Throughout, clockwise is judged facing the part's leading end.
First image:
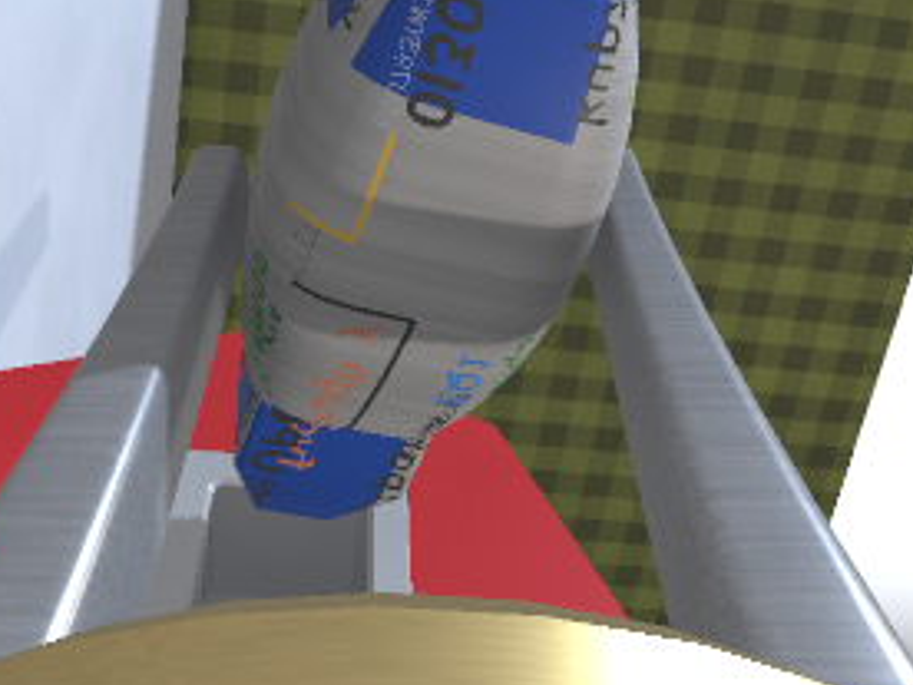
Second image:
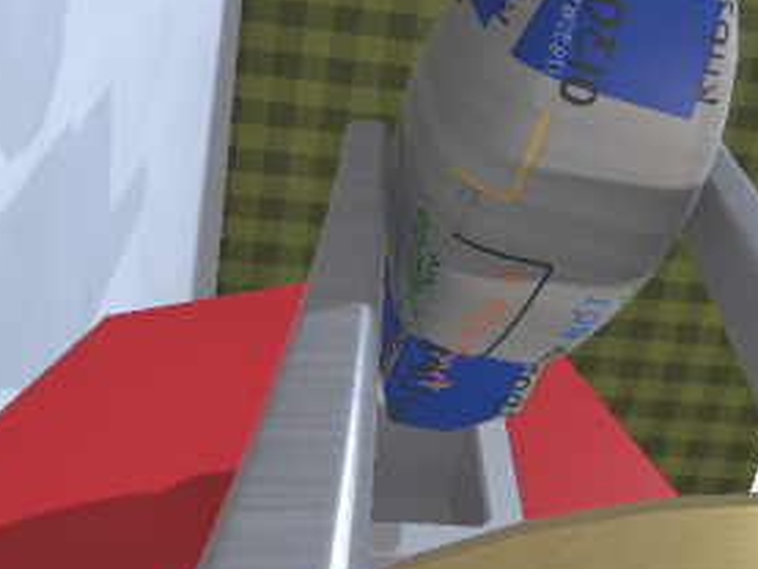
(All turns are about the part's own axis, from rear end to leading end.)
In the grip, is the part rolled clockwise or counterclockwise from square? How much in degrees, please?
7.3° clockwise
